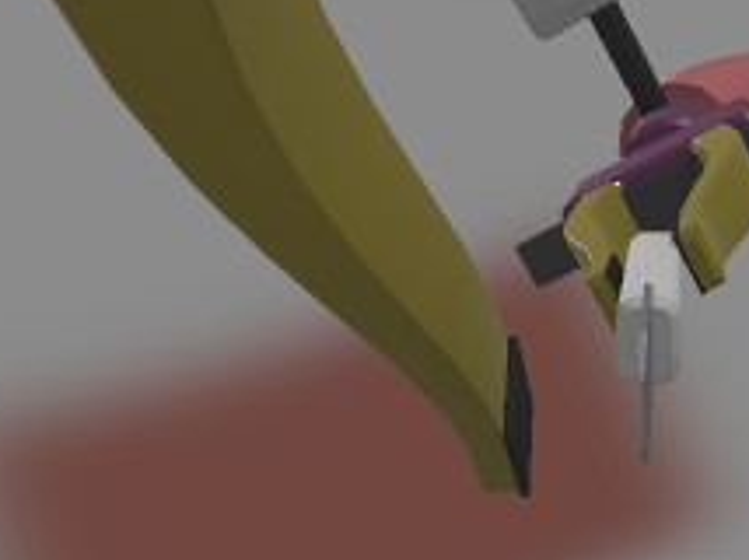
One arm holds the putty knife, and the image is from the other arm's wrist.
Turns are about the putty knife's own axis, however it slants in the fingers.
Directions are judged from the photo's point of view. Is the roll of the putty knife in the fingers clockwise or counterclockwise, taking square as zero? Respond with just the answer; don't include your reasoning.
Clockwise

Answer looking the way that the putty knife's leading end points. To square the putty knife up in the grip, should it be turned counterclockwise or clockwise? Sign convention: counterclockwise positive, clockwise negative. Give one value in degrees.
-27

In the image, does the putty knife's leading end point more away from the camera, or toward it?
Toward
